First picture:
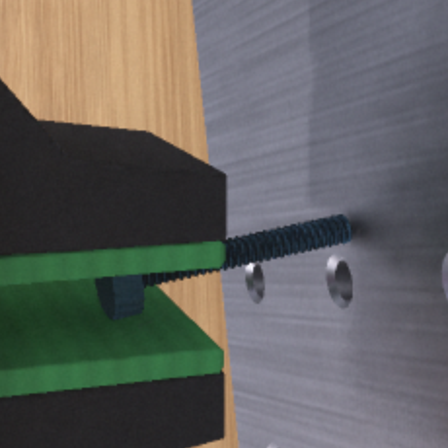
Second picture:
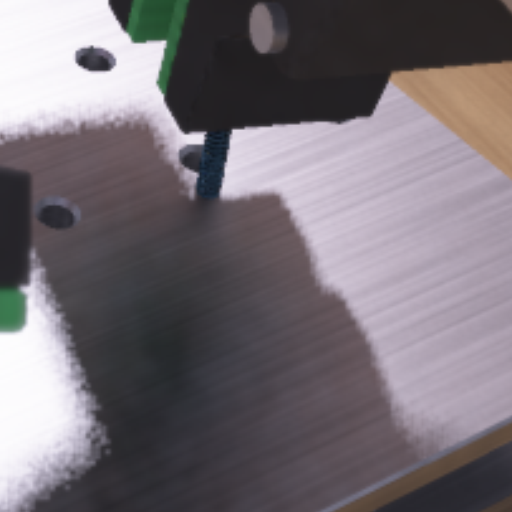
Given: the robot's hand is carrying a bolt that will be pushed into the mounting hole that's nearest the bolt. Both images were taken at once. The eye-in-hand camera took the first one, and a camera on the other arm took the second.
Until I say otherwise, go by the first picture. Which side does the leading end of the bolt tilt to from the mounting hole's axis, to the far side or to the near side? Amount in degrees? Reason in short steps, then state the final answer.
If it were straight, the bolt would be seen about 61° from end-on
It's seen about 63° from end-on
Its rear end leans 63 - 61 = 2° to the far side, so its leading end points to the near side
Answer: 2° to the near side
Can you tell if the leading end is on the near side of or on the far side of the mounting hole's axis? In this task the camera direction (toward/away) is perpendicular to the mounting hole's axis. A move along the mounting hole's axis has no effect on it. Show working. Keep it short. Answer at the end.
The first picture: leading end at (345, 228), mounting hole at (339, 281)
The second picture: leading end at (207, 192), mounting hole at (200, 158)
Let g be the gap along the axis, d the offset away from the first picture's camera, and s the offset downward in the first picture
s ≈ -5.1 mm
In the first picture it looks -1.4 mm out along the axis: 0.88 g + 0.48 d + 0.01 s = -1.4
In the second picture it looks 1.7 mm across the axis (right is positive): 0.65 d - 0.76 s = 1.7
Solving: g = 0.3 mm, d = -3.3 mm
Answer: near side
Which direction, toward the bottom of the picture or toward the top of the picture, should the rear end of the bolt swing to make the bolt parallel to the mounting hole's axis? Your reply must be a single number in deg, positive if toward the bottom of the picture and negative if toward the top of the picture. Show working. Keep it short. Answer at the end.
Leading end at (345, 228)
20 mm back along its center line: (160, 268)
If it were straight, that would be at (158, 242)
The difference has a component of 25.7 px toward the bottom of the picture
At about 10.88 px/mm, that's 25.7 / 10.88 = 2.4 mm
Its rear end leans asin(2.4 / 20) = 7° that way, so its leading end points toward the top of the picture
Answer: -7
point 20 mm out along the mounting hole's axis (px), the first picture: (155, 298)
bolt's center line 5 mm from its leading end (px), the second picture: (214, 156)
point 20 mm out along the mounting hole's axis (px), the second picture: (234, 24)
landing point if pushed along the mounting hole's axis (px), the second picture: (207, 194)
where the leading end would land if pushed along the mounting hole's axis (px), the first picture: (347, 227)
